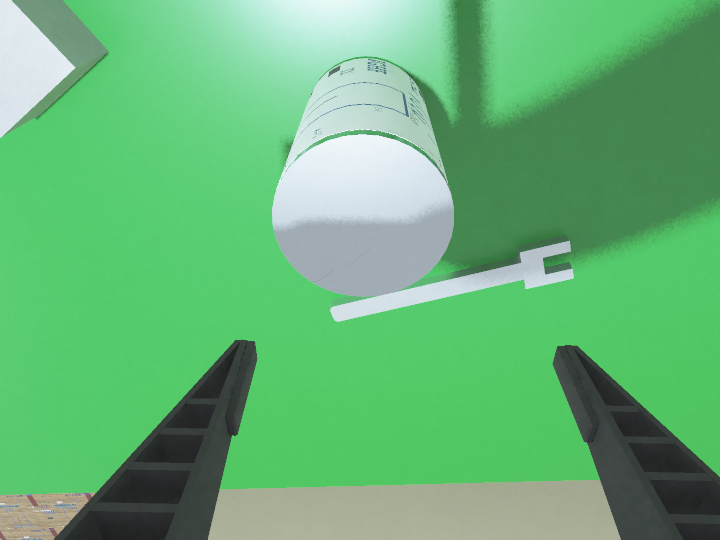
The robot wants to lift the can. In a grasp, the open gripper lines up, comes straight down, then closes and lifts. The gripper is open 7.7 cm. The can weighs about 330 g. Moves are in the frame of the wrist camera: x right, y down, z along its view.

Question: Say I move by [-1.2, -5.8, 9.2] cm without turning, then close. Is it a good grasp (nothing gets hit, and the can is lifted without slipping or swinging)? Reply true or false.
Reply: true

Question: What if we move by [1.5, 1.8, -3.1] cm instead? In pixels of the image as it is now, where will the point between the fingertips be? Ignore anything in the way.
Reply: [493, 464]

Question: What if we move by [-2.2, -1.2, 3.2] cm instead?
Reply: [328, 297]

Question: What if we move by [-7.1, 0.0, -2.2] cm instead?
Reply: [87, 367]

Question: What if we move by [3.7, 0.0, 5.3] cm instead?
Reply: [495, 329]
